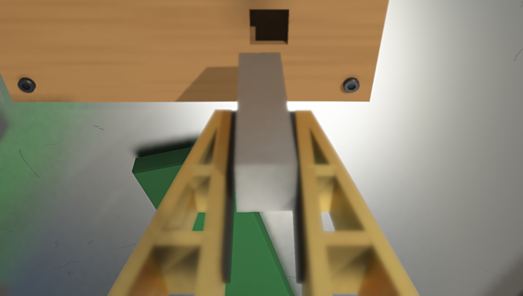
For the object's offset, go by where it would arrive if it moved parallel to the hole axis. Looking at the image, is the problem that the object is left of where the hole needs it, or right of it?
It's left of it.
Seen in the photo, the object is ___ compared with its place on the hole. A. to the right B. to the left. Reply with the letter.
B
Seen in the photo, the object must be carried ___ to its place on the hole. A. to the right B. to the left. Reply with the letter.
A
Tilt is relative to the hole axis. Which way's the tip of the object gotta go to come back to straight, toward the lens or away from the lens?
Toward
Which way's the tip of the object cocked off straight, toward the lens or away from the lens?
Away
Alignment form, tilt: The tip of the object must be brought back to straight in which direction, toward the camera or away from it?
The tip must be brought back 8° toward the camera.
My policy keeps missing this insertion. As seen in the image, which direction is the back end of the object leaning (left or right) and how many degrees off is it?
Right, 2 degrees
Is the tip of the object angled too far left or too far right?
Too far left
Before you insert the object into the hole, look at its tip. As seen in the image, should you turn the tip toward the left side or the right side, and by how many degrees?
The right side, 2 degrees
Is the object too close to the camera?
No.
